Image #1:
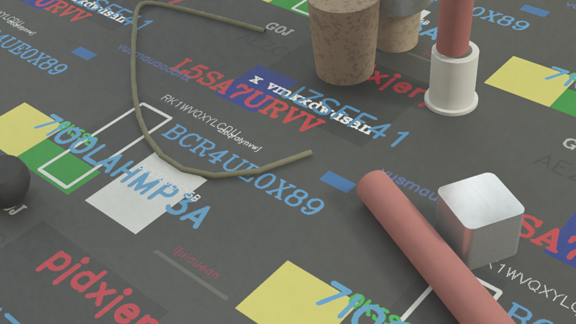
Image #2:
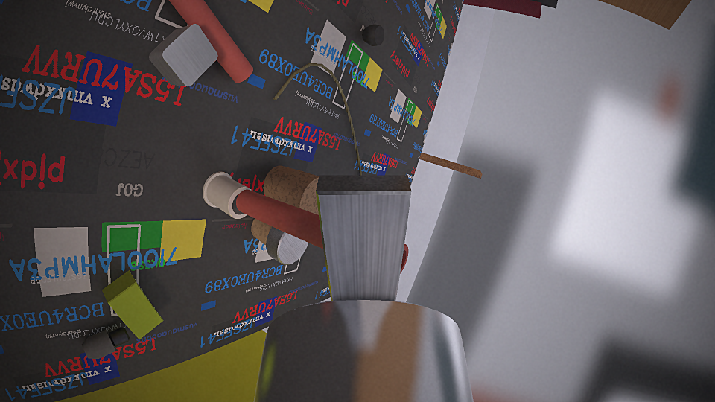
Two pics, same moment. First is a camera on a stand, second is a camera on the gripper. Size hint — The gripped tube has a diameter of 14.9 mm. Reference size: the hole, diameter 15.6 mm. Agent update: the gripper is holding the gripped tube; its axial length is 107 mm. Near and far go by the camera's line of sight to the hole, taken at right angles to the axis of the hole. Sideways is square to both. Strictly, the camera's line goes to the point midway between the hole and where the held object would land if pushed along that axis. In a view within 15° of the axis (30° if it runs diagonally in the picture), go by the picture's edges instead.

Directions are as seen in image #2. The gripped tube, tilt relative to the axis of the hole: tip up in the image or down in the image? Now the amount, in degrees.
3.7° down

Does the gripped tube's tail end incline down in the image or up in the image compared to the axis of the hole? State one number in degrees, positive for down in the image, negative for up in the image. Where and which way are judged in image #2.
-3.7

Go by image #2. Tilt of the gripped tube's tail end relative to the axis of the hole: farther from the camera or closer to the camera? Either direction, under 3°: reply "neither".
Closer

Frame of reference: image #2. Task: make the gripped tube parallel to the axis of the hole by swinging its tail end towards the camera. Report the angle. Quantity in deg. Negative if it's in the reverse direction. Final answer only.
-5.9
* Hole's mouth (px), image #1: (455, 49)
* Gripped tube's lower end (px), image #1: (452, 46)
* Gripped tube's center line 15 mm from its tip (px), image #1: (454, 20)
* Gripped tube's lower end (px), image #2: (245, 201)
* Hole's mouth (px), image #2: (241, 203)
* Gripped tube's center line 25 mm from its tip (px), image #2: (270, 211)
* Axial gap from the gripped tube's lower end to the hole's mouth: 3 mm
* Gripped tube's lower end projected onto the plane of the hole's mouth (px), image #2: (243, 199)
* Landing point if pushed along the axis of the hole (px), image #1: (451, 51)
